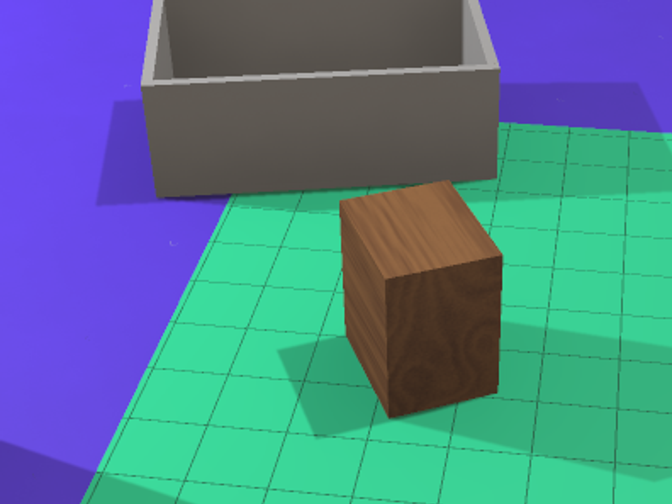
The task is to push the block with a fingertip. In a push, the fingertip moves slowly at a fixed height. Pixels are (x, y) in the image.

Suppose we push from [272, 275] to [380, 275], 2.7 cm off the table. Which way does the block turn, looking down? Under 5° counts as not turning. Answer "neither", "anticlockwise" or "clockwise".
clockwise
